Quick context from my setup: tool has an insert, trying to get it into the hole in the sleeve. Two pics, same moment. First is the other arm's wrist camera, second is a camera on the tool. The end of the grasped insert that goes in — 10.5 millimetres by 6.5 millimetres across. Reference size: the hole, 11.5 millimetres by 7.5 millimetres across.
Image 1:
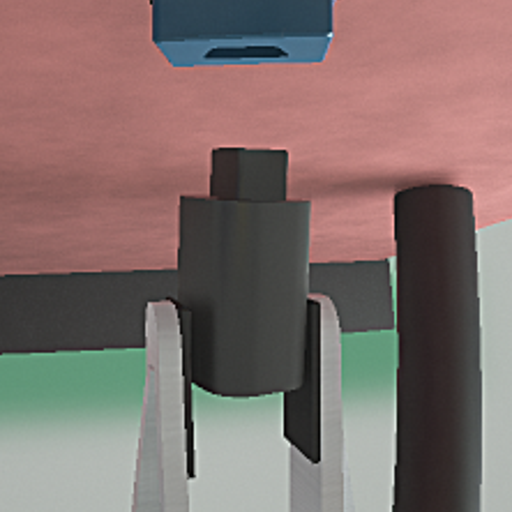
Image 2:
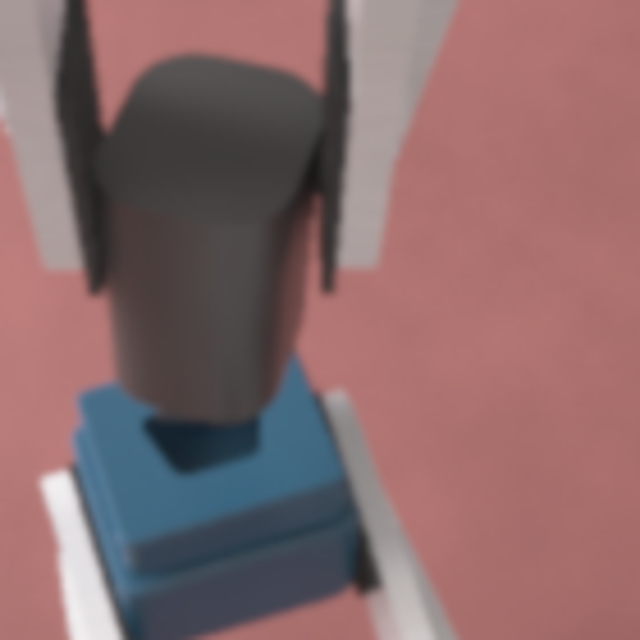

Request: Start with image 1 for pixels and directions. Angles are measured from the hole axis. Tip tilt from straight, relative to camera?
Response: 2° toward the camera.

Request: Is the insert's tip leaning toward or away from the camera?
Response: It's leaning toward the camera.

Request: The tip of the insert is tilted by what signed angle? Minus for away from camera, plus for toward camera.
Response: +2°

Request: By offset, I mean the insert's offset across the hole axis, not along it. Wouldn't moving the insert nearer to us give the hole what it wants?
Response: No

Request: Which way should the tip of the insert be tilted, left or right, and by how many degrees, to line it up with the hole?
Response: Left, 4 degrees

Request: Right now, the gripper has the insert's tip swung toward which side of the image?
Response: Right
